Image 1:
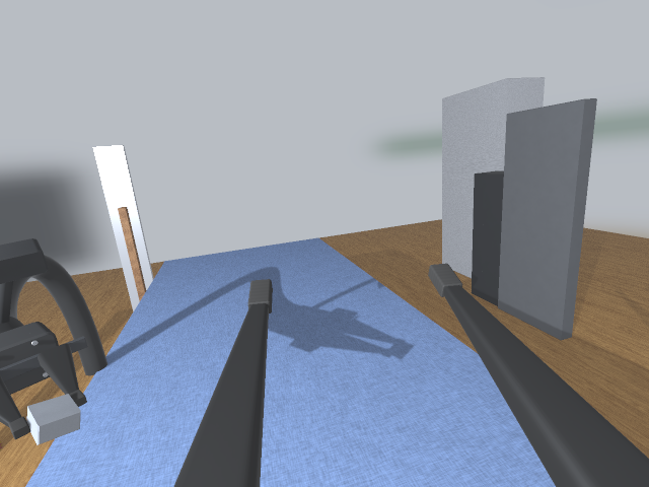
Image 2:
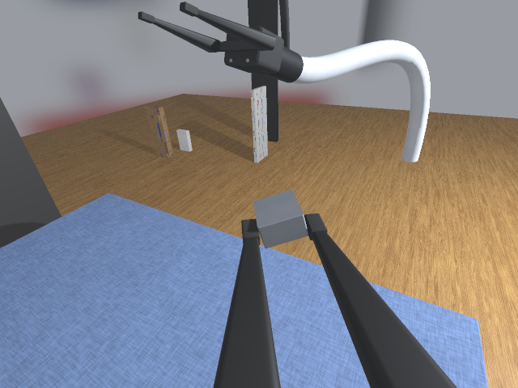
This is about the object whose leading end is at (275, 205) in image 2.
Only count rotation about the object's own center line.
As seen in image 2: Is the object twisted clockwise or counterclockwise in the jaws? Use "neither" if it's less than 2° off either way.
Counterclockwise
